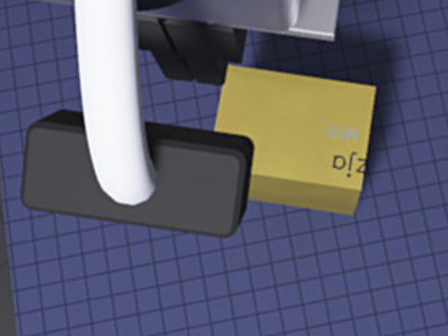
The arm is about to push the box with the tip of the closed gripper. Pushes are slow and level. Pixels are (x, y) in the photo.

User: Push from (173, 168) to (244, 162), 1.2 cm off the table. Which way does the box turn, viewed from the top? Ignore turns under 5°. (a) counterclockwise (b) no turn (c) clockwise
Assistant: b
